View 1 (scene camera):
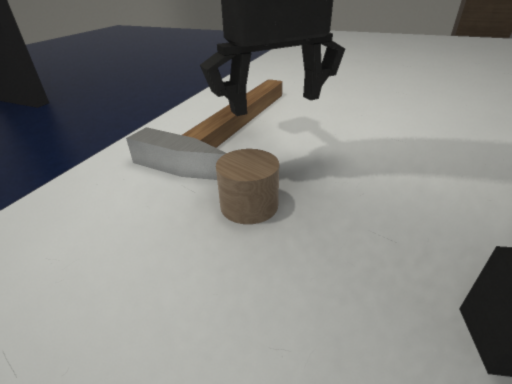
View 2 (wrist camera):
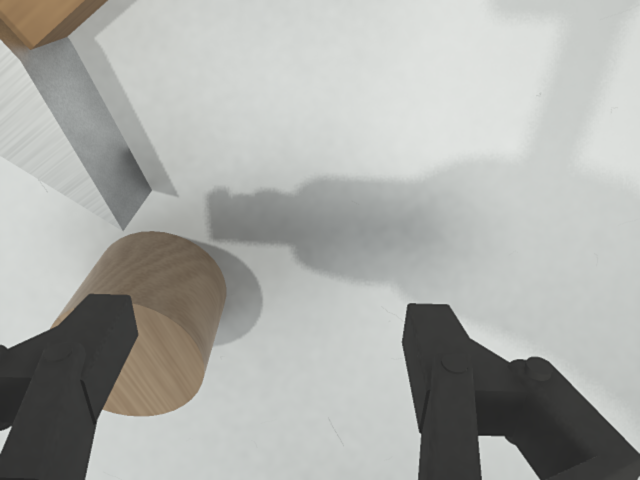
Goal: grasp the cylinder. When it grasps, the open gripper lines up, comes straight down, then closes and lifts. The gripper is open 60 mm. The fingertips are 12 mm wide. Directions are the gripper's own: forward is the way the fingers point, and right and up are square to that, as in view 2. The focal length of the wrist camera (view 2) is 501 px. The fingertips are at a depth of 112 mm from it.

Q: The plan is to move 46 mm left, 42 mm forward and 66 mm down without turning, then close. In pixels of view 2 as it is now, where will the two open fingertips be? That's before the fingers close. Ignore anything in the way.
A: (74, 382) and (240, 386)

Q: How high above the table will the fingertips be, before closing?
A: 21 mm

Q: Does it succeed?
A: No

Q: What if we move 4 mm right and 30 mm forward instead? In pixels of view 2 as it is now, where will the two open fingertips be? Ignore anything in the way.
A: (187, 246) and (405, 253)

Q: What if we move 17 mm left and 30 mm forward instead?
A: (110, 244) and (329, 250)

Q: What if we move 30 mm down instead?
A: (153, 407) and (390, 414)

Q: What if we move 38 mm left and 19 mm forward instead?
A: (11, 264) and (246, 271)

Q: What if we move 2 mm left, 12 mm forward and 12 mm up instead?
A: (132, 242) and (392, 249)

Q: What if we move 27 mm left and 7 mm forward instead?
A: (29, 294) and (285, 302)
